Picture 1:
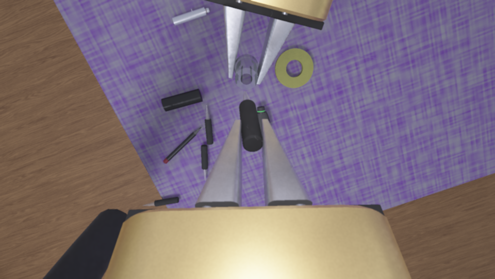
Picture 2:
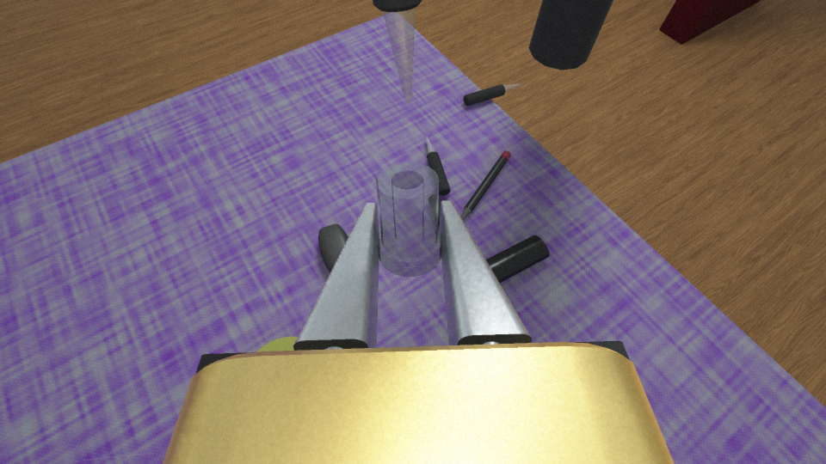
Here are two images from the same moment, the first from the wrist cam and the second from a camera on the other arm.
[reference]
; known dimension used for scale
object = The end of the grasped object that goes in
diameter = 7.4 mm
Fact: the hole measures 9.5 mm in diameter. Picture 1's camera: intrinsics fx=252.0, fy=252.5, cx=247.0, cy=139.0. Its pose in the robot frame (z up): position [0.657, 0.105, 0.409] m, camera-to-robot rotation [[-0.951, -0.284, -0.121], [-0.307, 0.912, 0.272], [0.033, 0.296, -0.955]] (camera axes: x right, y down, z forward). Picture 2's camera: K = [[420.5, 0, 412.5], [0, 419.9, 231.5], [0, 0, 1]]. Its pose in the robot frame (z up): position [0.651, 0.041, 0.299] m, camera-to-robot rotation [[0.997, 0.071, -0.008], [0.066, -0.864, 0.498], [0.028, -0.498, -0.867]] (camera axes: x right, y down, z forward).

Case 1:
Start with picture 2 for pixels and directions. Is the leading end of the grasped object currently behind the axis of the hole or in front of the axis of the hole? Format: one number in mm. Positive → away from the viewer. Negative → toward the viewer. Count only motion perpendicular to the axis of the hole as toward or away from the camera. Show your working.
Picture 2: tip at (408, 101), hole at (407, 179)
Picture 1: tip at (245, 91), hole at (246, 79)
Let g be the gap along the axis, d the offset away from picture 2's camera, and s the offset to the right in picture 2
s ≈ 1.0 mm
In picture 2 it looks 19.9 mm out along the axis: 0.82 g + 0.57 d = 19.9
In picture 1 it looks 9.0 mm out along the axis: 0.37 g + 0.9 d - 0.21 s = 9.0
Solving: g = 24.0 mm, d = 0.4 mm
So: +0.4
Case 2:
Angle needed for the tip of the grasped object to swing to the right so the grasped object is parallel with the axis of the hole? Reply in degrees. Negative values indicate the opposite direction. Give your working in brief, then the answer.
Tip at (408, 101)
20 mm back along its center line: (399, 17)
If it were straight, that would be at (405, 16)
The difference has a component of 5.9 px to the left
At about 4.47 px/mm, that's 5.9 / 4.47 = 1.3 mm
Its back end leans asin(1.3 / 20) = 4° that way, so its tip points to the right
So: -4
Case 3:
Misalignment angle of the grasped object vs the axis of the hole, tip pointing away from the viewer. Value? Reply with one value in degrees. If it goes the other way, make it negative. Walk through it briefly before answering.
If it were straight, the grasped object would be seen about 65° from end-on
It's seen about 64° from end-on
Its back end leans 65 - 64 = 1° toward the viewer, so its tip points away from the viewer
So: +1
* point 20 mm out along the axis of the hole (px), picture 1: (246, 89)
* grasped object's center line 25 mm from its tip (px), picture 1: (247, 108)
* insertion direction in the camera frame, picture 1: [0.00, -0.58, 0.82]
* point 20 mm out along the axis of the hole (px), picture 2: (405, 117)
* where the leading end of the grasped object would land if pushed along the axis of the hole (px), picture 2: (410, 179)
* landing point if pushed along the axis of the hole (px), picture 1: (245, 79)
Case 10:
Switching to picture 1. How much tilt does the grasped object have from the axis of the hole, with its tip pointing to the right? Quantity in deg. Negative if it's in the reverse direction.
-4
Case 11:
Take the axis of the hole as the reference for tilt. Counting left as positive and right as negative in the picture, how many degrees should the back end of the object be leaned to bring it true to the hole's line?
4°
